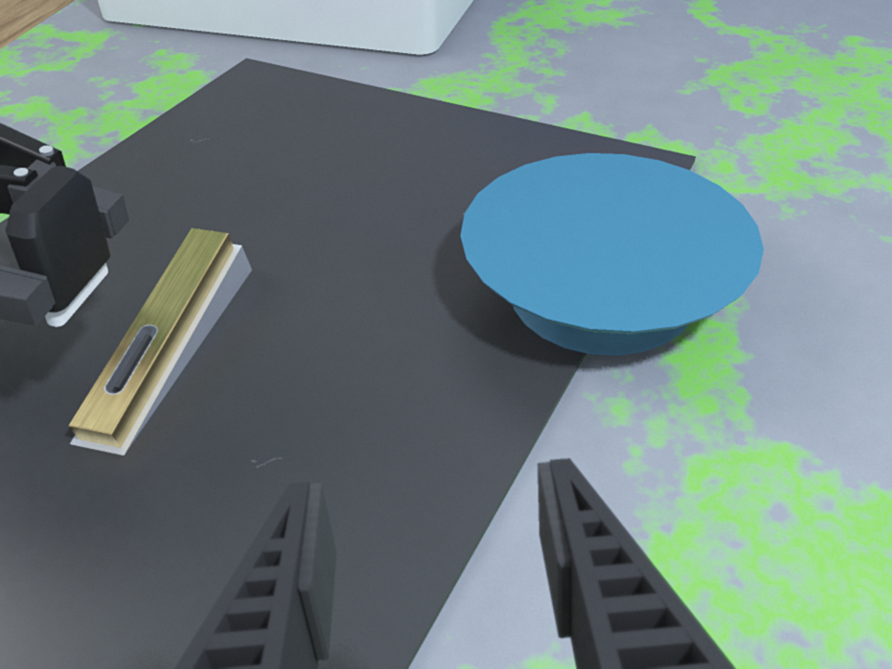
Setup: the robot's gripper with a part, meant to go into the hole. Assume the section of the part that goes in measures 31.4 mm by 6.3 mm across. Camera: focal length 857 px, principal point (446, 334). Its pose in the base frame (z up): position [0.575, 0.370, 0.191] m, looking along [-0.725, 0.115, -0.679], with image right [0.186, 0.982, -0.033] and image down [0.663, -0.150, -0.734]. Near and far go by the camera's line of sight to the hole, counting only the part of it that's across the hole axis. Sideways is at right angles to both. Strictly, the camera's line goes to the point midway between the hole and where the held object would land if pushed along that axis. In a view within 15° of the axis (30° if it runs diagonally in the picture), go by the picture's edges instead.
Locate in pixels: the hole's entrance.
(131, 358)
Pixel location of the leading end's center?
(78, 296)
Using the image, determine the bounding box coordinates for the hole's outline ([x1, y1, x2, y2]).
[102, 324, 159, 394]
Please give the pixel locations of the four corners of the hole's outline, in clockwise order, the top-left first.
(143, 324), (159, 327), (119, 394), (102, 391)
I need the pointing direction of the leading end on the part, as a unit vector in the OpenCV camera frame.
[-0.07, 0.70, 0.71]
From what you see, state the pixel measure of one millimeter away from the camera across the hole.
2.0
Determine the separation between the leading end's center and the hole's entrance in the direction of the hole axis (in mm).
32 mm
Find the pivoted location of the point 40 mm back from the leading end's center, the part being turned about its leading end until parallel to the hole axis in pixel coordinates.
(26, 210)
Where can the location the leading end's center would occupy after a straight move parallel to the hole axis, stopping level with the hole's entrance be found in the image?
(113, 353)
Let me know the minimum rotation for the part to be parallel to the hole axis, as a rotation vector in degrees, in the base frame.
[9, 4, -1]
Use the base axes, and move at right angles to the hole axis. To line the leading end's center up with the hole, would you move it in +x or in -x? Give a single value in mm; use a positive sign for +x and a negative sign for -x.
+4
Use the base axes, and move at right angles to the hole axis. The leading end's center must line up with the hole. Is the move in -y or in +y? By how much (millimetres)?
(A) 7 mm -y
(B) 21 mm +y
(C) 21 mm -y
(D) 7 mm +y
D
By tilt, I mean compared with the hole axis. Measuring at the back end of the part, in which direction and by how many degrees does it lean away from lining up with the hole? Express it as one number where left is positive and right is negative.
-10°
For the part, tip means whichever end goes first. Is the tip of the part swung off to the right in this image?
No.
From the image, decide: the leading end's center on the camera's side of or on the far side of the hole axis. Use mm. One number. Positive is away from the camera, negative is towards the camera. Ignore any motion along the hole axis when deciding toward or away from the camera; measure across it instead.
+7
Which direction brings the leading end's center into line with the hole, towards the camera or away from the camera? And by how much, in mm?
Towards, 7 mm
